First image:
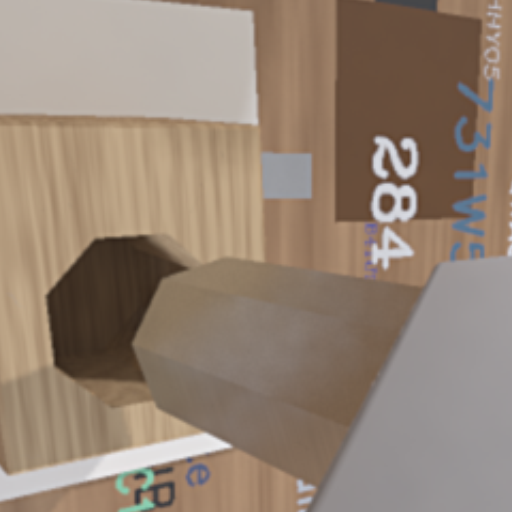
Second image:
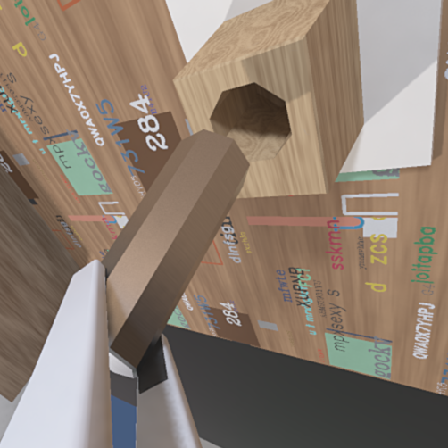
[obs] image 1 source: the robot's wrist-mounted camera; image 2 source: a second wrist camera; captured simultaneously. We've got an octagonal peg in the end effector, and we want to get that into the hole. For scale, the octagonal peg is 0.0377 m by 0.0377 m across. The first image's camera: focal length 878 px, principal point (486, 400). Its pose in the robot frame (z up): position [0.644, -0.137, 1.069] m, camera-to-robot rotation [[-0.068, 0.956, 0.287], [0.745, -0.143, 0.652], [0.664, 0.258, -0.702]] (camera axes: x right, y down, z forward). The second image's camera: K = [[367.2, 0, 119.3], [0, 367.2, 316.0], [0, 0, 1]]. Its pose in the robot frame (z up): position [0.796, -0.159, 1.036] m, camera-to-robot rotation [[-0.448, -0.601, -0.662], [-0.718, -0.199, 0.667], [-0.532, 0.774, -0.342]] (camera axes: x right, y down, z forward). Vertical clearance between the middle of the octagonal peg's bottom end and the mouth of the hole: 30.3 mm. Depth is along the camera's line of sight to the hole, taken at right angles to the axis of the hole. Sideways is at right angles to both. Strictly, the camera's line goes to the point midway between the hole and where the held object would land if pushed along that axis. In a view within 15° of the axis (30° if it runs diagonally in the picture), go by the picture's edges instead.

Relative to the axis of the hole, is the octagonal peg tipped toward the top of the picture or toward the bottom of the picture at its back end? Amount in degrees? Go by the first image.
up, 3 deg
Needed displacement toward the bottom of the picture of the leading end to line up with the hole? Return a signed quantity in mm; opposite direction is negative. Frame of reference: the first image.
3.3
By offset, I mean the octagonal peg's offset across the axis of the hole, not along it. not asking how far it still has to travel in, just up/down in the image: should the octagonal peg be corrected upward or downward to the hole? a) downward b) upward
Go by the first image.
a
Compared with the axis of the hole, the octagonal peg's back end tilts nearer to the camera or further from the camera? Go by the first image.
nearer
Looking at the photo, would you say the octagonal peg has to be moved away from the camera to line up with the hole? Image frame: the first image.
No
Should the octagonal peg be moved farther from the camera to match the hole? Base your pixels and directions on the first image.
No
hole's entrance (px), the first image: (140, 321)
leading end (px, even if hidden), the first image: (218, 344)
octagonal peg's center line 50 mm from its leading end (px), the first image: (334, 381)
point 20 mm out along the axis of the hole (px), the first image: (173, 337)
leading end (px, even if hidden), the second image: (213, 162)
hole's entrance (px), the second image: (248, 126)
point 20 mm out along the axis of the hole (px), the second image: (233, 149)
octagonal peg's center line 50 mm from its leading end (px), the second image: (170, 233)
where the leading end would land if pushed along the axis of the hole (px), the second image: (237, 128)
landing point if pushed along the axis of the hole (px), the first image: (165, 319)
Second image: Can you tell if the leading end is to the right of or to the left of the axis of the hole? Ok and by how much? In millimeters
left, 4.5 mm
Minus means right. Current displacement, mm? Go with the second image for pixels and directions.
4.5 mm
